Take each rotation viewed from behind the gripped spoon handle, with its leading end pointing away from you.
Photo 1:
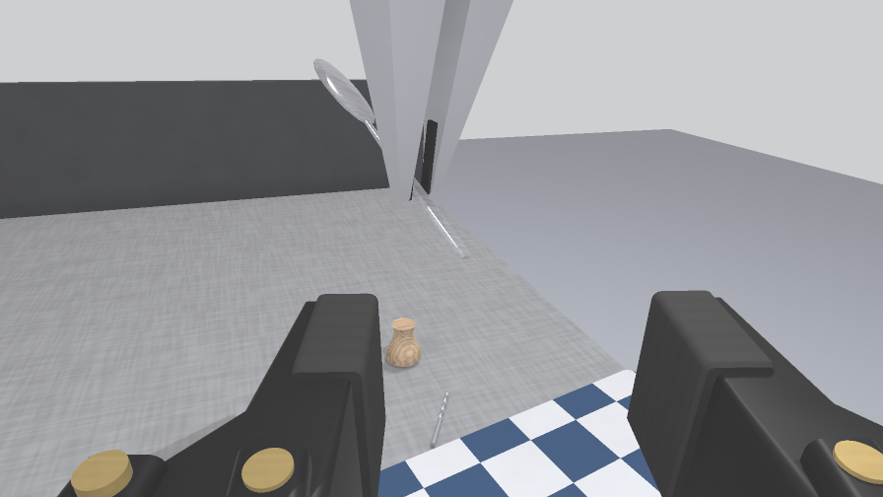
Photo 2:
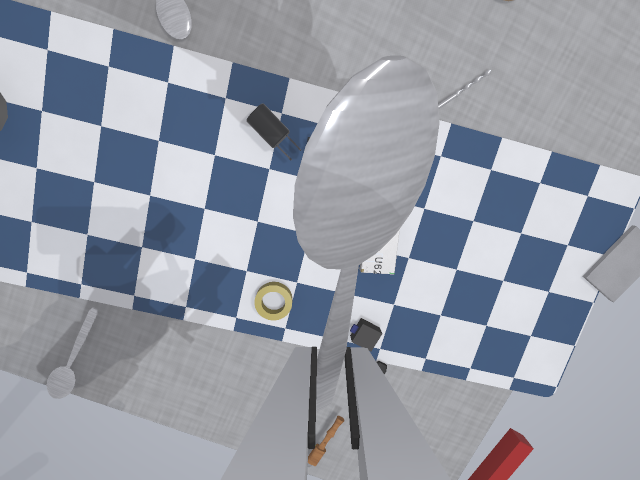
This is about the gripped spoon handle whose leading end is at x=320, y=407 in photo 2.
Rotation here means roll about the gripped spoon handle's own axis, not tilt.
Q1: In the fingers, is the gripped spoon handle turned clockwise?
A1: no

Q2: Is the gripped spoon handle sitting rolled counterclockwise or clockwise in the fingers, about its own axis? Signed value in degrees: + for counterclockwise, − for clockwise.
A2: 28
